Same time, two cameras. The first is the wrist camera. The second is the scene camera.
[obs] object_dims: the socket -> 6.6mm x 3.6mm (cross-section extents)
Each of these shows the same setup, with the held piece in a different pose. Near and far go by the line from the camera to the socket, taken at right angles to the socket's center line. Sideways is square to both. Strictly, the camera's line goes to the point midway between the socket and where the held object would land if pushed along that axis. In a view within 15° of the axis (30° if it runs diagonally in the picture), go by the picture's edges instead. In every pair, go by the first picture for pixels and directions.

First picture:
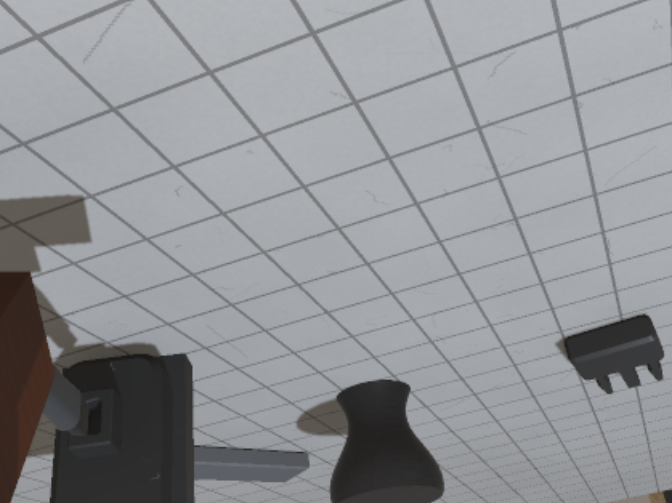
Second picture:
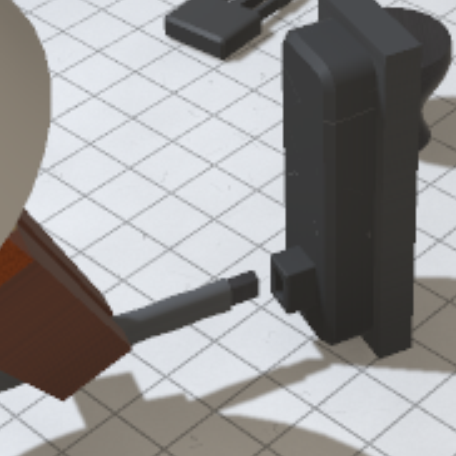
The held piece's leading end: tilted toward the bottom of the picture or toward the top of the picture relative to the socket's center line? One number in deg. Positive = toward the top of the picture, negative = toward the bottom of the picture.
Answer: 0
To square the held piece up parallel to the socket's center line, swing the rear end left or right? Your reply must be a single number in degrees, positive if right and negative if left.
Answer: 0
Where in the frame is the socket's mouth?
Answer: [90, 416]
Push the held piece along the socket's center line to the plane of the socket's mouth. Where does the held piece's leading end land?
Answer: [89, 429]
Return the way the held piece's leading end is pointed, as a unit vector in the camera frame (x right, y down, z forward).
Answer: [0.01, 0.53, 0.85]

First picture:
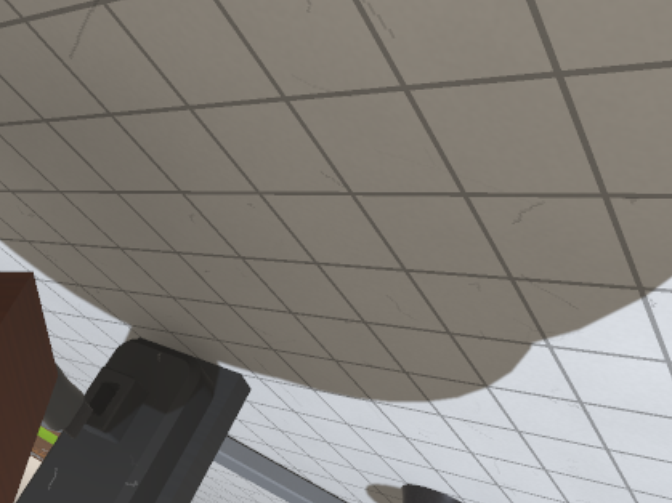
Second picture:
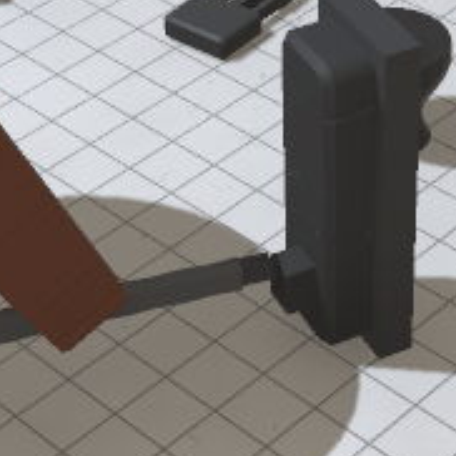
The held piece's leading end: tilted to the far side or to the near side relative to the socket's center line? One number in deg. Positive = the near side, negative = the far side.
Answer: -9
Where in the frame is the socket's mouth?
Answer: [102, 396]
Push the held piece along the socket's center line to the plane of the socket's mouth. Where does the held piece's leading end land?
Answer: [82, 425]
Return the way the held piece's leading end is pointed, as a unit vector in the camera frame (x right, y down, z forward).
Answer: [0.00, 0.53, 0.85]
